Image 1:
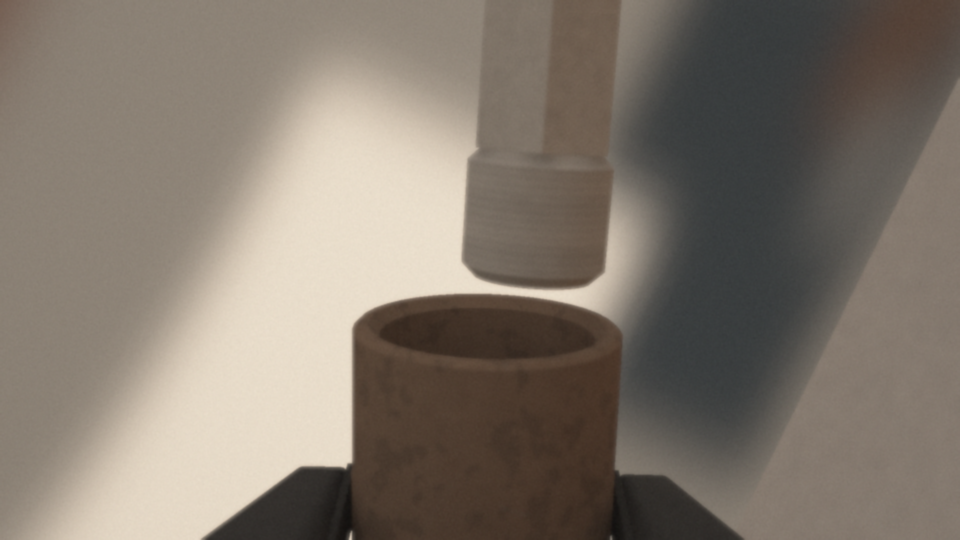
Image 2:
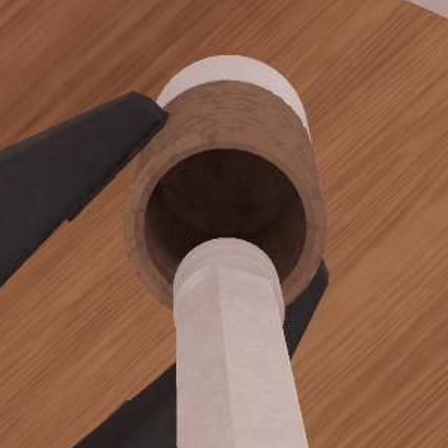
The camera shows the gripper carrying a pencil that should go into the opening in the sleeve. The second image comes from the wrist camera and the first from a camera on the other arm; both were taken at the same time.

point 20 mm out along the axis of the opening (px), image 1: [495, 71]
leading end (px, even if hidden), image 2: [226, 285]
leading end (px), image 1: [531, 277]
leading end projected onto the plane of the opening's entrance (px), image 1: [529, 336]
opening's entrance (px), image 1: [487, 323]
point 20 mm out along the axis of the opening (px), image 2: [222, 290]
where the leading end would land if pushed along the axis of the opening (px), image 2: [226, 271]
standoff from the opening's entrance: 4.6 mm
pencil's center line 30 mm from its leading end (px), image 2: [239, 397]
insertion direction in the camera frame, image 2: [-0.02, -0.34, 0.94]
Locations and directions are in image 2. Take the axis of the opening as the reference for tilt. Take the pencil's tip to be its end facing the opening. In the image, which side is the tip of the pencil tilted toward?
Left
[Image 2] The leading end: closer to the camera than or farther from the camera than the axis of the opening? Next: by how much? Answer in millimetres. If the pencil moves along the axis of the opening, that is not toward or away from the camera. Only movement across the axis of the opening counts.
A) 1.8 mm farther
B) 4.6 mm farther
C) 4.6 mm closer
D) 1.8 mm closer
B
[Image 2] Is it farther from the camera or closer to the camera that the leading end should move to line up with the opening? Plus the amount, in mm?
closer, 4.6 mm
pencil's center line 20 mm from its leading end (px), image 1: [552, 8]
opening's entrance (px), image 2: [225, 230]
